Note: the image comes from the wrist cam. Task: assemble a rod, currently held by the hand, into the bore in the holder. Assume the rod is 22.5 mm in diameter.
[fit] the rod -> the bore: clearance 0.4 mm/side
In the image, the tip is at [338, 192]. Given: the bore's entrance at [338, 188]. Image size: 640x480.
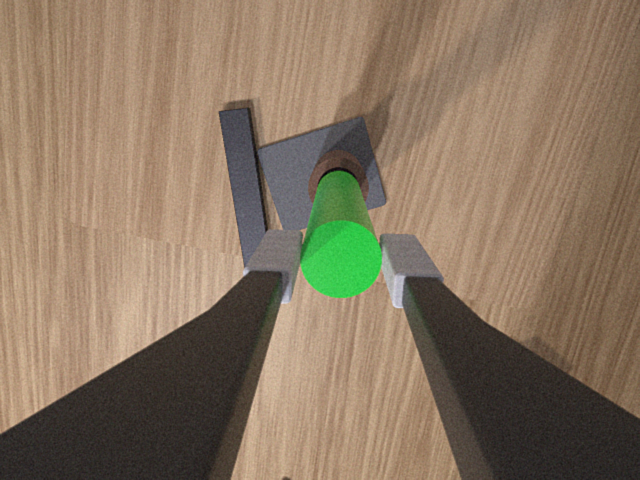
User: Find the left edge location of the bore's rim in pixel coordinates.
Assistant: [317, 188]
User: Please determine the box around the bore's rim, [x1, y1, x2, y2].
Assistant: [317, 167, 359, 208]
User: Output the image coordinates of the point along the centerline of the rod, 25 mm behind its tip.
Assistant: [338, 201]
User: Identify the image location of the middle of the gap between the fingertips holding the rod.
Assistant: [340, 245]
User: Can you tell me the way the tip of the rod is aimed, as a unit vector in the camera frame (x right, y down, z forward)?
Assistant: [0.04, -0.27, 0.96]
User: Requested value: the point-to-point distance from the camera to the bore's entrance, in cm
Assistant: 23.7 cm
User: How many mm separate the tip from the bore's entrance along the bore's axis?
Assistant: Hard to tell when looking along the axis: roughly 9 to 34 mm. A side view would help.
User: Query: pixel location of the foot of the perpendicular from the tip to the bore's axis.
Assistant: [338, 192]
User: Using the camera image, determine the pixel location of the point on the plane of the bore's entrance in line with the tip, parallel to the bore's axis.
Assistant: [338, 188]
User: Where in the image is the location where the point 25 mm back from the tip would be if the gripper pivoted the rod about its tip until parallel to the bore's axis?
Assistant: [338, 201]
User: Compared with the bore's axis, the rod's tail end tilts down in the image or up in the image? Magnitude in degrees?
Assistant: 0 degrees
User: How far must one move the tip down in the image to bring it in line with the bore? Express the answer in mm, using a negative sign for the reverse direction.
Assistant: -0.2
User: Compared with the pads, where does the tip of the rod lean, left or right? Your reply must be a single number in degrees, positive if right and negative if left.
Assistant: 0
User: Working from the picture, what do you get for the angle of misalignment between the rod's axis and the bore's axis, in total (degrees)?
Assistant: 0
